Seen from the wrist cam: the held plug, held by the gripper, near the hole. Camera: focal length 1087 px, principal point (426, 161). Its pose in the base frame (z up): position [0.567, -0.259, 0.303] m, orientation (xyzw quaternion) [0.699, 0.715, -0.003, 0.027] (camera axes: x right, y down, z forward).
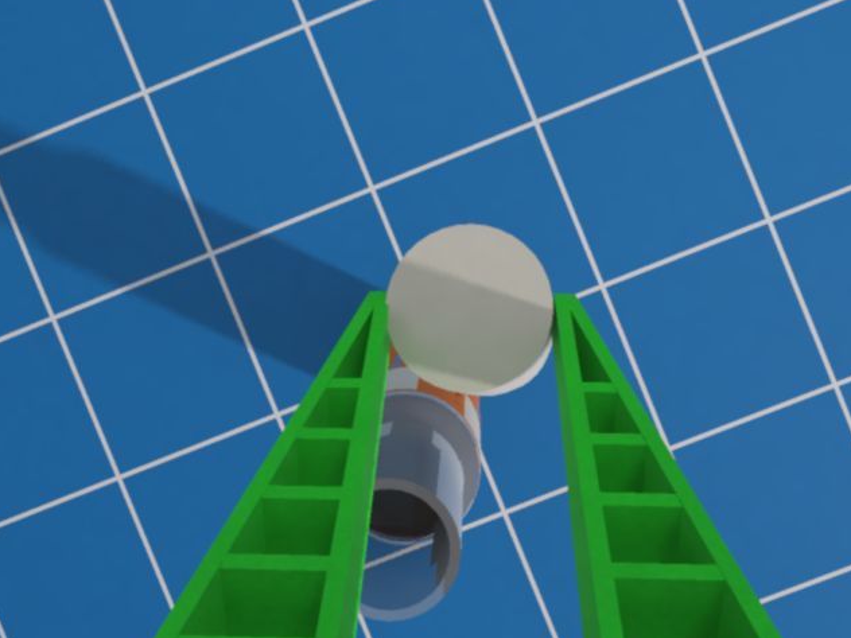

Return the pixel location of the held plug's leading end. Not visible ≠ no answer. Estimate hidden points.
(495, 336)
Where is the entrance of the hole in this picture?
(388, 549)
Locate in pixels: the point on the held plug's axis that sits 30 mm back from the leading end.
(470, 308)
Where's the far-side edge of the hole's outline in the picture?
(382, 609)
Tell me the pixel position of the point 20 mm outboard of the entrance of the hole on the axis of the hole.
(377, 606)
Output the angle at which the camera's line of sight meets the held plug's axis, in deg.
9 deg
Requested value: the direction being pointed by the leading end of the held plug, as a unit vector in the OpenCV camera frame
[0.16, 0.26, 0.95]
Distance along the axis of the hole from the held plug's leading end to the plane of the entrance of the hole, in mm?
10.6 mm
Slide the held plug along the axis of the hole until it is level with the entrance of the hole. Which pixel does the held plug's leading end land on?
(494, 323)
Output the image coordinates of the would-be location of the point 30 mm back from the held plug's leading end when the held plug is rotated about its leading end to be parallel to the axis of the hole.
(501, 386)
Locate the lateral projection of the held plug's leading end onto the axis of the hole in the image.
(382, 577)
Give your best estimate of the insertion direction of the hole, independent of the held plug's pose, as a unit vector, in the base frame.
[0.00, 0.00, -1.00]
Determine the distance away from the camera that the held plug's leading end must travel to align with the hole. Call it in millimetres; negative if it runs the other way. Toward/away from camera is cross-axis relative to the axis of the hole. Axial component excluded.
37.3
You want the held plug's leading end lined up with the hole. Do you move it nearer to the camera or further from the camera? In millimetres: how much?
further, 37.3 mm
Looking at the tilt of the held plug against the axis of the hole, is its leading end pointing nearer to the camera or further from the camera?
further
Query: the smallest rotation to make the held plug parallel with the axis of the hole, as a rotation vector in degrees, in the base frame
[-7, 17, 0]
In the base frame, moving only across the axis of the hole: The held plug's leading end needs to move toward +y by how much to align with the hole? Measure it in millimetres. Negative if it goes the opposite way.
-15.7
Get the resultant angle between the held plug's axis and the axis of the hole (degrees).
19 deg
